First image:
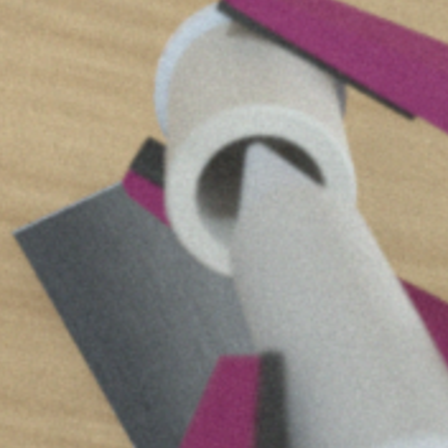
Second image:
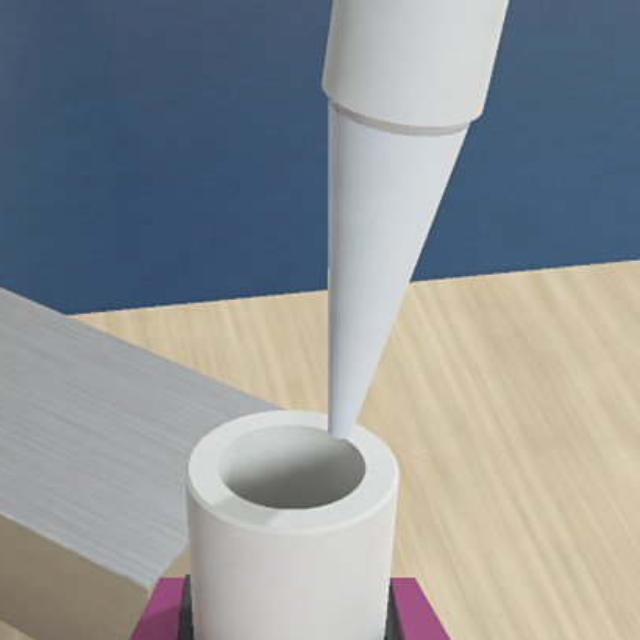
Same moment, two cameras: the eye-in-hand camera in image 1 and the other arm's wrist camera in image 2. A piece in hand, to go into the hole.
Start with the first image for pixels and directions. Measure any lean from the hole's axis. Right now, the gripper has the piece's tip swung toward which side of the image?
Left
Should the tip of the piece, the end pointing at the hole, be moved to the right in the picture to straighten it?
Yes
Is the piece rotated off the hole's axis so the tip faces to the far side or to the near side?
Far side
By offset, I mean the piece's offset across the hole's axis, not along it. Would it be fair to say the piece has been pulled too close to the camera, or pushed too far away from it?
pulled
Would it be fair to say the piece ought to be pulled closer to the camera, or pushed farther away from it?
pushed
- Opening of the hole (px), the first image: (261,196)
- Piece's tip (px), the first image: (257,154)
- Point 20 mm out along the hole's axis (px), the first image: (269,277)
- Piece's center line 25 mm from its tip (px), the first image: (291,232)
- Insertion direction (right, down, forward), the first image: [-0.10, -0.42, 0.90]
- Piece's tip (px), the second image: (339,431)
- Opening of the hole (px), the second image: (291,465)
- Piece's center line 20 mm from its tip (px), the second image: (377,228)
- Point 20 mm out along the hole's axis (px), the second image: (295,258)
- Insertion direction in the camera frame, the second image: [0.00, 0.77, 0.64]
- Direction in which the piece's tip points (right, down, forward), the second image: [-0.11, 0.74, 0.66]
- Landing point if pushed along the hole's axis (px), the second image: (338,447)
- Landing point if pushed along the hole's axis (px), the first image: (256,148)
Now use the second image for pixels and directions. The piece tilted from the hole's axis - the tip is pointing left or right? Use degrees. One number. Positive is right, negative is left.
-6
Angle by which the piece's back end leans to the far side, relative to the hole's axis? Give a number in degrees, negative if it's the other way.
-2
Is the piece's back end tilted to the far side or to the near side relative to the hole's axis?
Near side
